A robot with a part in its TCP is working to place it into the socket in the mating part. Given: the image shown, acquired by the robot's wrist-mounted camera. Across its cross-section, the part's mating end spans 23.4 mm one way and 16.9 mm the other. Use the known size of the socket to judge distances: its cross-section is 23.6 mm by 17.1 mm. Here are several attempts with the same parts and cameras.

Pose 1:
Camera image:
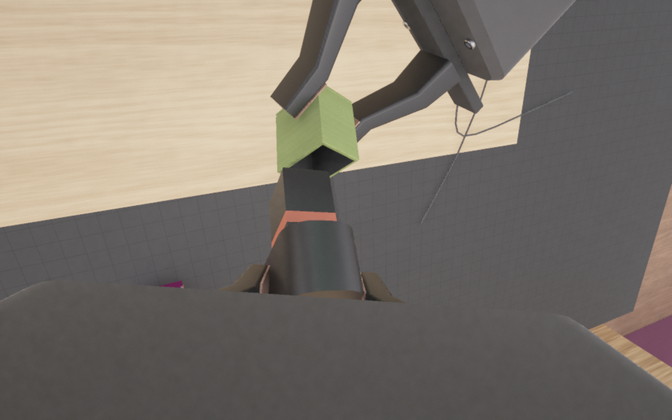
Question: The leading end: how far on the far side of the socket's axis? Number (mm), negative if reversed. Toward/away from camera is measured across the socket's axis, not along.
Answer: -3
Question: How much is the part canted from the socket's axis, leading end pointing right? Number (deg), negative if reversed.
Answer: -3
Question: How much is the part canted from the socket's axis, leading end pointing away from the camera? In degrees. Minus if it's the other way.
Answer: 3
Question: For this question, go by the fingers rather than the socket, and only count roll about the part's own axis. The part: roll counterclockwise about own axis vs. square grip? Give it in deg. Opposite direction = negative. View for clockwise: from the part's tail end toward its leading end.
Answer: -15

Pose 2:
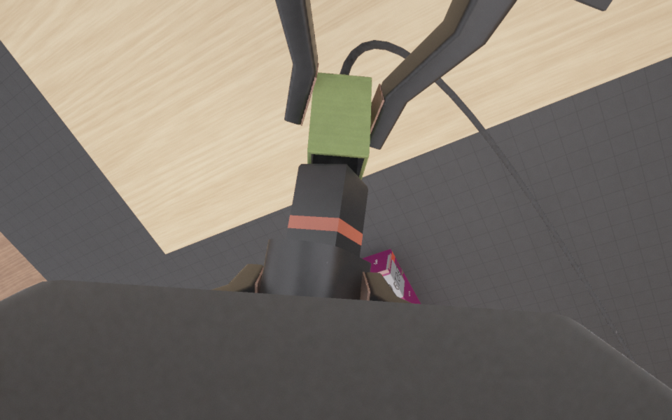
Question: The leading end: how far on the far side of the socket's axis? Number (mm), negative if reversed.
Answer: 0
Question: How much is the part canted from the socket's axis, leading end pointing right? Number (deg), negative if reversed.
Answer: 5
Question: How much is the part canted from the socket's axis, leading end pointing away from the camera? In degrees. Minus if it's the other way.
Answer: -6
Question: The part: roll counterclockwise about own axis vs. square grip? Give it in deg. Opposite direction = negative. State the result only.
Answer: 25

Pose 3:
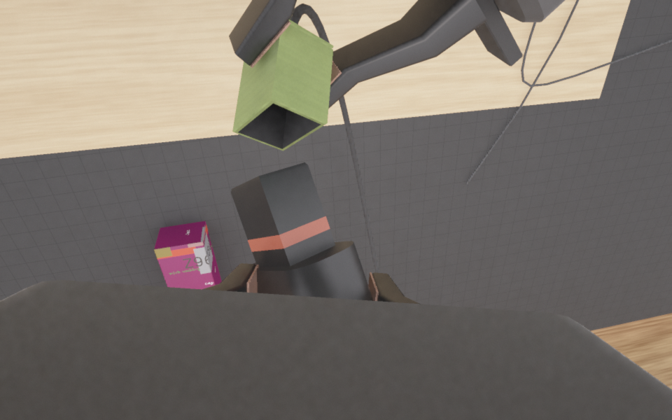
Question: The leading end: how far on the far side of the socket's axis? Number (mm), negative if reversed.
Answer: 3
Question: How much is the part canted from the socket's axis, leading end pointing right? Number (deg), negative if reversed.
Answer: -26
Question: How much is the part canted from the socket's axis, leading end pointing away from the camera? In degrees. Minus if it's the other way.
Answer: -19
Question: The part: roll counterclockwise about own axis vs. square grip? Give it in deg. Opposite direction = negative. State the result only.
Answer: -34

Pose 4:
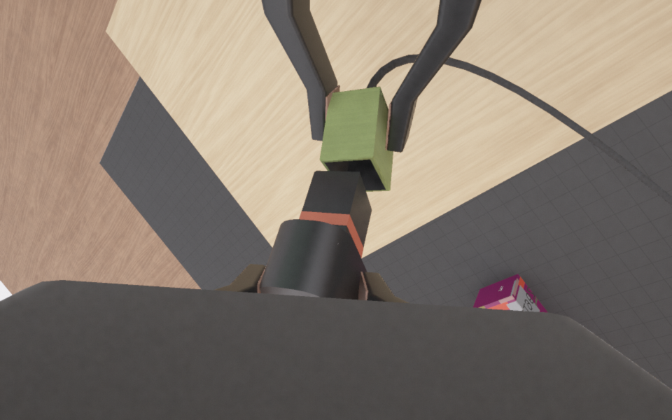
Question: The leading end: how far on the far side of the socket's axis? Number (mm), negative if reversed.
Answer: 1
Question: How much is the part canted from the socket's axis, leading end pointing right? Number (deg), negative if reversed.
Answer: 6
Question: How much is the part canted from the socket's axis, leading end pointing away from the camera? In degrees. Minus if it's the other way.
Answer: 7
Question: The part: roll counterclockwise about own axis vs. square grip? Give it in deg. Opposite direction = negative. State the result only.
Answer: 19
